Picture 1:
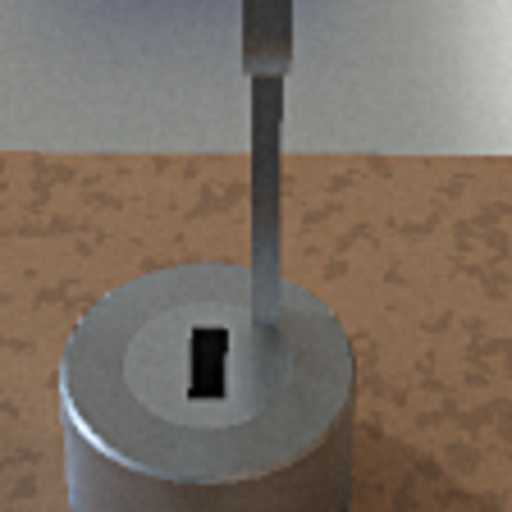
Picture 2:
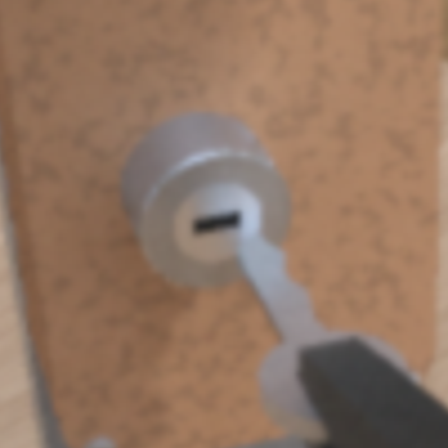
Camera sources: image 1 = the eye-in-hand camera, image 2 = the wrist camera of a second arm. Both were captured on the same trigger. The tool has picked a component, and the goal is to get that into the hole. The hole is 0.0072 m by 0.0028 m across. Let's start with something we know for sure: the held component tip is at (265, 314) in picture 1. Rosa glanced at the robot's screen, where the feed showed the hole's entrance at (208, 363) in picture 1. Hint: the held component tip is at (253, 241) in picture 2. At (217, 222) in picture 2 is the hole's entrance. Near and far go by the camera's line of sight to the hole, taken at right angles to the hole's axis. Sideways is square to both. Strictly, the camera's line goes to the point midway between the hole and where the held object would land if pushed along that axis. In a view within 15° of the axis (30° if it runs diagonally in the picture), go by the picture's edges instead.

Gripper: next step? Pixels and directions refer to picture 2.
Move the component 3.1 mm to the left and 5.7 mm nearer to the camera. Then guide it straight in.
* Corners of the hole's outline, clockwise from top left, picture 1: (191, 328), (228, 328), (226, 400), (188, 400)
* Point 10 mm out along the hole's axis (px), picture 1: (206, 265)
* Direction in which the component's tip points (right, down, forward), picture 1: [0.00, 0.82, 0.58]
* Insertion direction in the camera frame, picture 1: [0.00, 0.82, 0.58]
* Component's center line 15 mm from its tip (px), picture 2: (285, 297)
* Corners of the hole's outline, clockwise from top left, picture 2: (191, 219), (241, 209), (242, 226), (193, 236)
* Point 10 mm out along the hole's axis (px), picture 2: (237, 259)
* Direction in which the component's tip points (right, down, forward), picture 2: [-0.27, -0.62, 0.74]
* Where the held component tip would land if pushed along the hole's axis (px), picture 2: (253, 241)
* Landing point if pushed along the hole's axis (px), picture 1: (265, 315)
